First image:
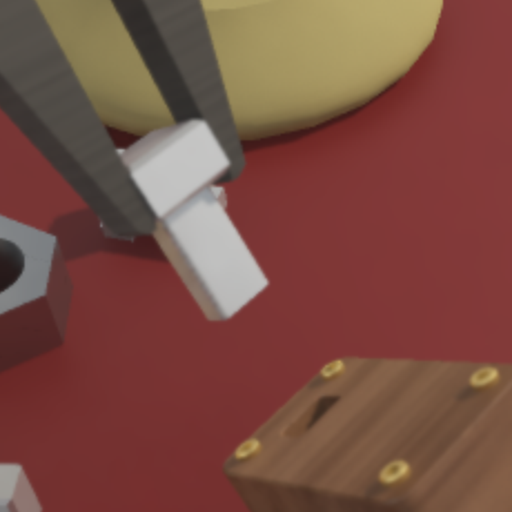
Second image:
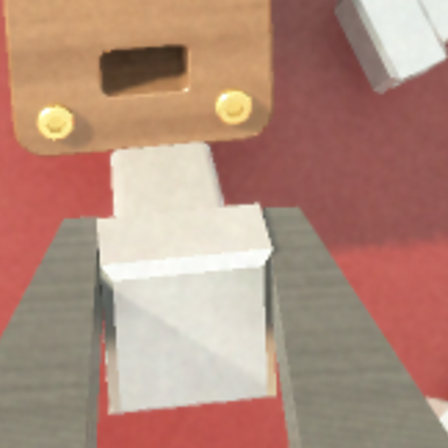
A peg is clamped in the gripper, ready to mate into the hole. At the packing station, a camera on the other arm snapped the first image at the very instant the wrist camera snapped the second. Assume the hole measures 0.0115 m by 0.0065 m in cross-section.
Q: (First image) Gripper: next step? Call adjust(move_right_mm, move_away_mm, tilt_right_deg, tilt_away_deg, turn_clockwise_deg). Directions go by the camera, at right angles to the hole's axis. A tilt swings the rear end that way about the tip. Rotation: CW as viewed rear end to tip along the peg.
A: adjust(0.0, 0.0, 0, 0, 0)
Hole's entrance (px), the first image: (310, 415)
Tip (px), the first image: (238, 301)
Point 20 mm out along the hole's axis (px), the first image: (253, 325)
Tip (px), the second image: (161, 170)
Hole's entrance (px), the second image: (144, 71)
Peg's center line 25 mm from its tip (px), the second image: (185, 306)
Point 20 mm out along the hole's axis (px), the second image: (157, 148)
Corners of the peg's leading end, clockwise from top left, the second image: (110, 150), (210, 141), (212, 190), (113, 200)
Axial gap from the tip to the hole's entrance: 25 mm
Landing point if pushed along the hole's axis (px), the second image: (145, 72)
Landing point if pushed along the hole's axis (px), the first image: (310, 415)
